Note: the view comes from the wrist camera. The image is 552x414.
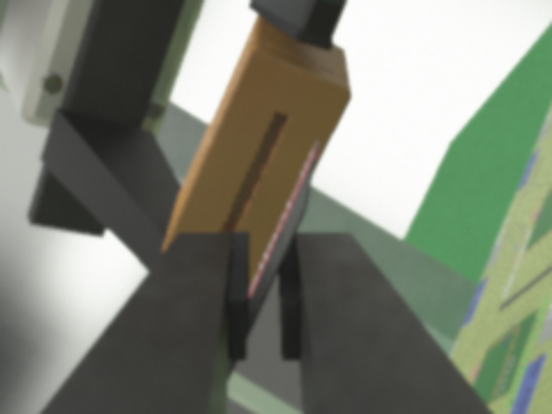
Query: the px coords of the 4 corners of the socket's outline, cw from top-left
(277, 112), (288, 117), (228, 244), (217, 240)

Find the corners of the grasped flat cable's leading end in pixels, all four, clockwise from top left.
(315, 142), (318, 144), (255, 285), (251, 284)

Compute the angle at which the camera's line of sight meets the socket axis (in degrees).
22

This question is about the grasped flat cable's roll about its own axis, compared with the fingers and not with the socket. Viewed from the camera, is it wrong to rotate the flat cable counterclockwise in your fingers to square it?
No

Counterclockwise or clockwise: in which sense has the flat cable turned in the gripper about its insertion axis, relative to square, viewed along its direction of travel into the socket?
Clockwise

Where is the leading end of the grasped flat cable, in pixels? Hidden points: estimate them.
(284, 216)

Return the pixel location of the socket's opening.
(251, 181)

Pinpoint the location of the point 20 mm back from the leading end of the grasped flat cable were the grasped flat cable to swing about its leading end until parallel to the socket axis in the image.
(281, 295)

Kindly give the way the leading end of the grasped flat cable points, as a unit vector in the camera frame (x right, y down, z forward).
[0.16, -0.32, 0.93]

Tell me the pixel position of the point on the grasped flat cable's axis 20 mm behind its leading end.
(270, 270)

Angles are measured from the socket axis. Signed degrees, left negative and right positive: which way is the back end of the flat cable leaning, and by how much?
-4°

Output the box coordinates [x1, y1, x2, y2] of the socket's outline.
[217, 112, 288, 244]

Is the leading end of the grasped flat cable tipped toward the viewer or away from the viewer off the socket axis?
Away

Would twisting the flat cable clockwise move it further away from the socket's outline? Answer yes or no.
No

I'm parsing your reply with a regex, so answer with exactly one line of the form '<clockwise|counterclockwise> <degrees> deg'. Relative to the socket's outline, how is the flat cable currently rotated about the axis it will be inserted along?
counterclockwise 2 deg

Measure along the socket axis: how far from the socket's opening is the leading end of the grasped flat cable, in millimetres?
22.0 mm

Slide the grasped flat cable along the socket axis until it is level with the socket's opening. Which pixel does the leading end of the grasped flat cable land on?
(287, 152)

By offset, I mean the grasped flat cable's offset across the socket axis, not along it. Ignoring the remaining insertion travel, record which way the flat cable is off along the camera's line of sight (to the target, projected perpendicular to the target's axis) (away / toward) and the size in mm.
Toward, 4.8 mm

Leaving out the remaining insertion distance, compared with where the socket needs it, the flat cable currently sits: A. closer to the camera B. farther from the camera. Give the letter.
A

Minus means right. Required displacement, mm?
4.7 mm

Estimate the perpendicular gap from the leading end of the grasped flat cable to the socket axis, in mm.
6.7
